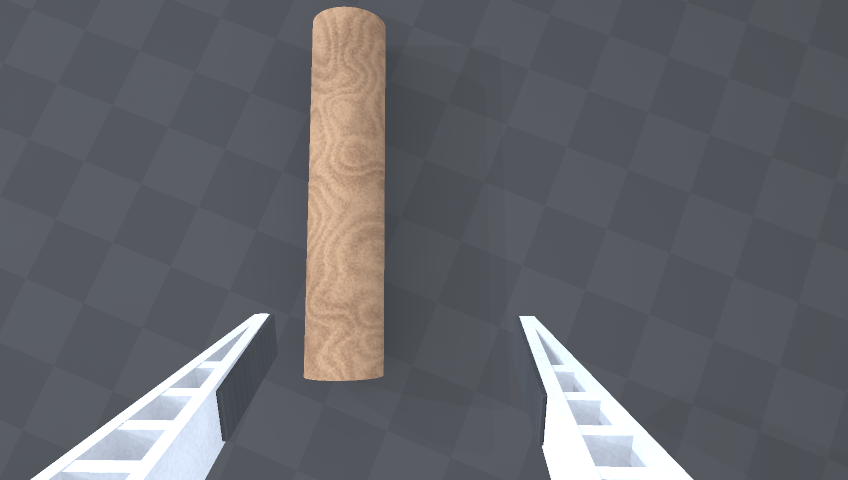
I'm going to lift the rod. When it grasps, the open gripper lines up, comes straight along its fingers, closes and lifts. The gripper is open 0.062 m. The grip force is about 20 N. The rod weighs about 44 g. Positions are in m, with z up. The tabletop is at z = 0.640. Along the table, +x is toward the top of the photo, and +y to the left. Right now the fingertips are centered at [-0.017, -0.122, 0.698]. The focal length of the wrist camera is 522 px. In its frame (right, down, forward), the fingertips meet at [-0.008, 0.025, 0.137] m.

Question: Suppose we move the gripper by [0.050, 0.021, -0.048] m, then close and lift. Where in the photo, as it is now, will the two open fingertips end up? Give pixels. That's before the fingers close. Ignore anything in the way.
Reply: [263, 189] and [432, 190]

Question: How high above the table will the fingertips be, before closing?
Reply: 0.010 m

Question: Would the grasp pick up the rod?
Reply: Yes

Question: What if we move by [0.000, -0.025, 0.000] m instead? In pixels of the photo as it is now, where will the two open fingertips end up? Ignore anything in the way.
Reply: [370, 334] and [608, 336]

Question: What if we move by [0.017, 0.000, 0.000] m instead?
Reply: [278, 271] and [511, 272]

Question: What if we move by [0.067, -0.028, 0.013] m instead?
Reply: [379, 68] and [624, 68]

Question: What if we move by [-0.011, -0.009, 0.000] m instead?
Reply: [307, 377] and [547, 379]

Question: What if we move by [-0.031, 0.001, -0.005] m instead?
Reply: [274, 450] and [508, 453]

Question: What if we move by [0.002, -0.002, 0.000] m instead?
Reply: [282, 326] and [519, 328]

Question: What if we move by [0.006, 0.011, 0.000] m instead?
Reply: [236, 313] and [470, 314]
